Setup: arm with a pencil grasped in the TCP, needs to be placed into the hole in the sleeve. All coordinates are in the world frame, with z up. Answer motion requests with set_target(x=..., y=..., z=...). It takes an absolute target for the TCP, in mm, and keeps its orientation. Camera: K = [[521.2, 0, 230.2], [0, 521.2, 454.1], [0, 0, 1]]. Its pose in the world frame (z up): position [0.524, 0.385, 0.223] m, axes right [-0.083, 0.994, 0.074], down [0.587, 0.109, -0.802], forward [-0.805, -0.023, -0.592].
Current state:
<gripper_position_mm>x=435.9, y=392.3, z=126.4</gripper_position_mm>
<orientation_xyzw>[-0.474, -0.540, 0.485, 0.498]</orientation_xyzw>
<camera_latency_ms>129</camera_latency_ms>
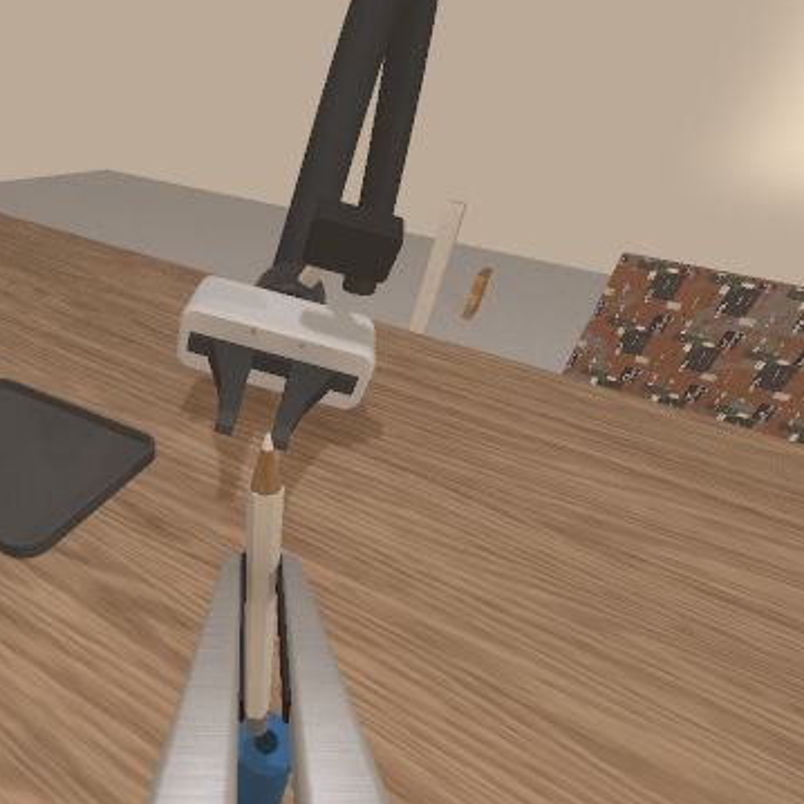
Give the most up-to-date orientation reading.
[-0.474, -0.540, 0.485, 0.498]
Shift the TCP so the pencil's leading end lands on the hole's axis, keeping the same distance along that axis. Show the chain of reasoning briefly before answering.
Now at x=435.9, y=392.3, z=126.4
Move by x=-1.0, y=4.8, z=0.0
x: 435.9 - 1.0 = 434.9
y: 392.3 + 4.8 = 397.1
z: 126.4 + 0.0 = 126.4
=> set_target(x=434.9, y=397.1, z=126.4)
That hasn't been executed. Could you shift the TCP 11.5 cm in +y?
set_target(x=435.9, y=507.3, z=126.4)
